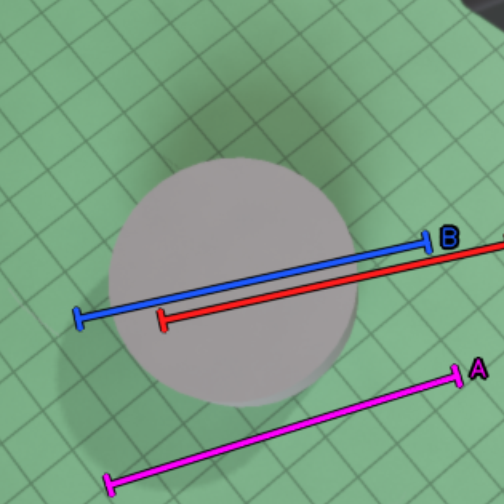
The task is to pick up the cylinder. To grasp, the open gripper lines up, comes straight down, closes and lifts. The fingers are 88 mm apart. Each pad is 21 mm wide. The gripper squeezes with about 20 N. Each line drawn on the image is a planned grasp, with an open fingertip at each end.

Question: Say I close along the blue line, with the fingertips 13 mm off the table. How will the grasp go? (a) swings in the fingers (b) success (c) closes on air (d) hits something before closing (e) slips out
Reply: b
